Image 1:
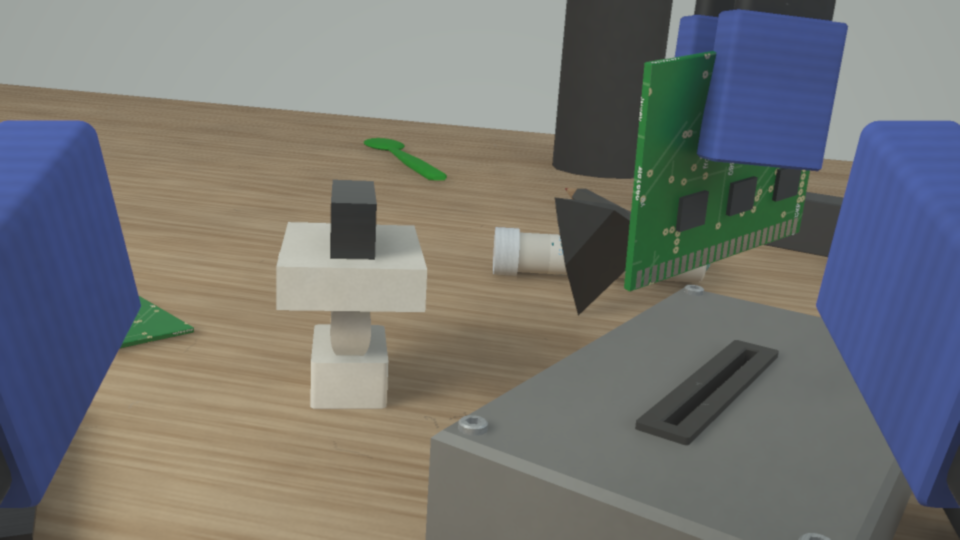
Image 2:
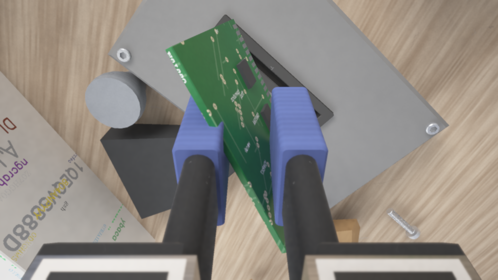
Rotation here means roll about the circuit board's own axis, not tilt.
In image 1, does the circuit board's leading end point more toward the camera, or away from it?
away
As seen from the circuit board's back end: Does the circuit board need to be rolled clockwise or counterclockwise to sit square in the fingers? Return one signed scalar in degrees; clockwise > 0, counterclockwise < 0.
+27
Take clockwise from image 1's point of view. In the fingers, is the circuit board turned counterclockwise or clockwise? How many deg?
counterclockwise, 27 deg
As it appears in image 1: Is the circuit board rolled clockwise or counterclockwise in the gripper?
counterclockwise
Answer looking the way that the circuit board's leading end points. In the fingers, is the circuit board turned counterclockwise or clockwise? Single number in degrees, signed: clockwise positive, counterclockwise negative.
-27
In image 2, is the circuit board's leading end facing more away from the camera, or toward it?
away
